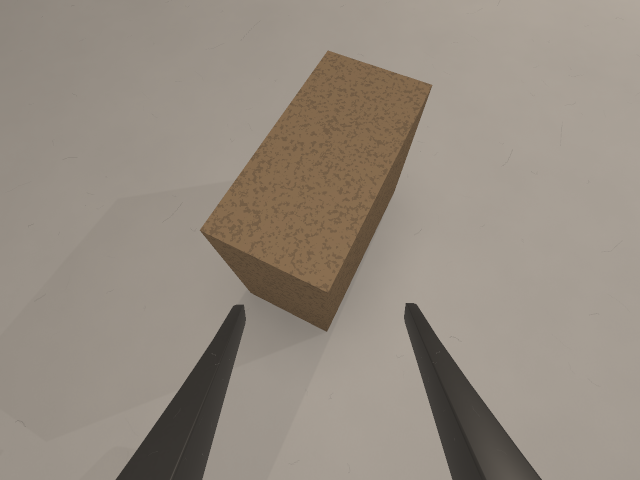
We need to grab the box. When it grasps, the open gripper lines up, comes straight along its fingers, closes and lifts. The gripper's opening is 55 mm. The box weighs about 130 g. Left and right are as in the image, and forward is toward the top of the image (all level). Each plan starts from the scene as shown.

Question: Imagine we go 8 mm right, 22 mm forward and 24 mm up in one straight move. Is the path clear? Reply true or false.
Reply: true

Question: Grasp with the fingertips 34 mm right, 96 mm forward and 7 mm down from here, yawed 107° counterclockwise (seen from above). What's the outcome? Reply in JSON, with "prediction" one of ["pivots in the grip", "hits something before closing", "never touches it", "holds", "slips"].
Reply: {"prediction": "slips"}
